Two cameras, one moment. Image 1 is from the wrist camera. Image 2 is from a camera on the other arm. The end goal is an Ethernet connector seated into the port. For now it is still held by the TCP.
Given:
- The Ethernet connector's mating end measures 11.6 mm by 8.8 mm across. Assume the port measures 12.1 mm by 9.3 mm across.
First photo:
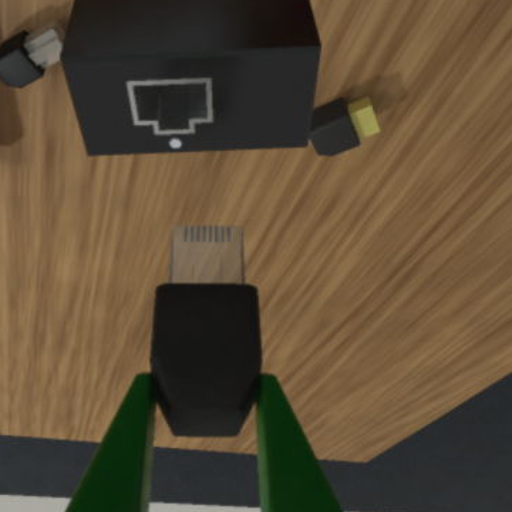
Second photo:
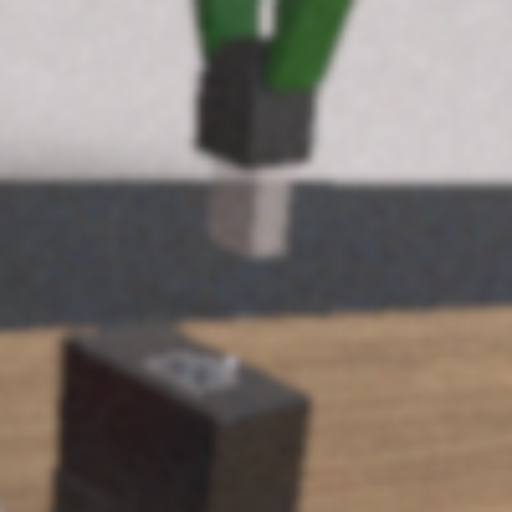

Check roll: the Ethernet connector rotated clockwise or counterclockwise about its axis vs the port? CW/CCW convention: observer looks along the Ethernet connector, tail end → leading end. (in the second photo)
Clockwise
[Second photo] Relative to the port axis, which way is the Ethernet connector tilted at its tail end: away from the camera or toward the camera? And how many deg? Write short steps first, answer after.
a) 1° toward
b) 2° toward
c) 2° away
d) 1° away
If it were straight, the Ethernet connector would be seen about 74° from end-on
It's seen about 72° from end-on
Its tail end leans 74 - 72 = 2° toward the camera, so its leading end points away from the camera
So: b
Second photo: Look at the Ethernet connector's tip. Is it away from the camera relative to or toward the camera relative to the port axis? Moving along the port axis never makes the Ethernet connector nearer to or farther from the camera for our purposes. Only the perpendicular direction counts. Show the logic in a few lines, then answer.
The second photo: leading end at (245, 246), port at (191, 372)
The first photo: leading end at (207, 237), port at (171, 102)
Let g be the gap along the axis, d the offset away from the second photo's camera, and s the offset to the right in the second photo
s ≈ 7.1 mm
In the second photo it looks 21.7 mm out along the axis: 0.93 g + 0.37 d - 0.01 s = 21.7
In the first photo it looks 6.9 mm across the axis (right is positive): 0.82 d - 0.57 s = 6.9
Solving: g = 18.1 mm, d = 13.4 mm
So: Away
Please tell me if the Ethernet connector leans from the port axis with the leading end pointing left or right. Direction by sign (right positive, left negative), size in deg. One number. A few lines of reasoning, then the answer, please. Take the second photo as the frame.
Leading end at (245, 246)
30 mm back along its center line: (259, 62)
If it were straight, that would be at (262, 61)
The difference has a component of 3.2 px left
At about 6.39 px/mm, that's 3.2 / 6.39 = 0.5 mm
Its tail end leans asin(0.5 / 30) = 1° that way, so its leading end points right
So: 1
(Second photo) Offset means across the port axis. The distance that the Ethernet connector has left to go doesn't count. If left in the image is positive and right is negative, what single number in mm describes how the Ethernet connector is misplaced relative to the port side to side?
-7.1 mm
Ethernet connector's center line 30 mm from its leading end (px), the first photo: (205, 401)
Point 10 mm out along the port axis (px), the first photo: (169, 141)
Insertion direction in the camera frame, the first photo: [-0.02, -0.80, 0.60]
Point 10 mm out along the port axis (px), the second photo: (195, 313)
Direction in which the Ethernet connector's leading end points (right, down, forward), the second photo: [-0.10, 0.90, 0.43]
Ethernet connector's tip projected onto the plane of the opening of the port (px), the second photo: (235, 347)
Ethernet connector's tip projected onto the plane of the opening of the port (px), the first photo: (205, 165)
